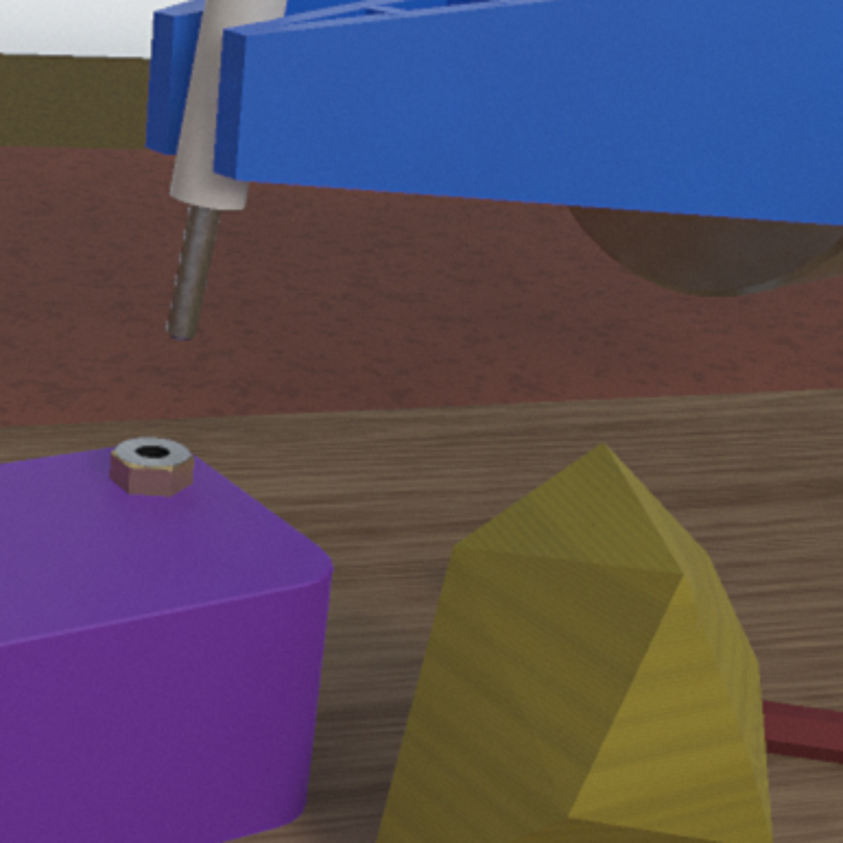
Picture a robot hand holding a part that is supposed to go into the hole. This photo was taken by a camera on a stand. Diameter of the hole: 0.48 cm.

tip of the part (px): (180, 337)
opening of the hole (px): (152, 452)
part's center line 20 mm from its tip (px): (210, 184)
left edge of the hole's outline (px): (134, 451)
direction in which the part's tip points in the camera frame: [-0.17, 0.90, 0.40]
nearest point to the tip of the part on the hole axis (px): (159, 340)
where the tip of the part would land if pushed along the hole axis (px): (172, 449)

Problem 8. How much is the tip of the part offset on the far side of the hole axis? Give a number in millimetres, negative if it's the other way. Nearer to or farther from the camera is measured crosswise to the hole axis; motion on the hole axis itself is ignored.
2

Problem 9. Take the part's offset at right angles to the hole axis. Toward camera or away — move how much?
2 mm toward the camera.

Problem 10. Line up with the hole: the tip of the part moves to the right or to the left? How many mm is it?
3 mm left

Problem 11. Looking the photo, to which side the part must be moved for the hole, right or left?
Left

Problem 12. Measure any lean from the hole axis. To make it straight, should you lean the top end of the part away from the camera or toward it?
toward

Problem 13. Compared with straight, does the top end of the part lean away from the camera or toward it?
away

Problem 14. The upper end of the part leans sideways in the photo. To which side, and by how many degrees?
Right, 7.1°

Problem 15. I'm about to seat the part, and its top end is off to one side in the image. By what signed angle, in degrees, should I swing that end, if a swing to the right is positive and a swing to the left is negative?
-7.1°
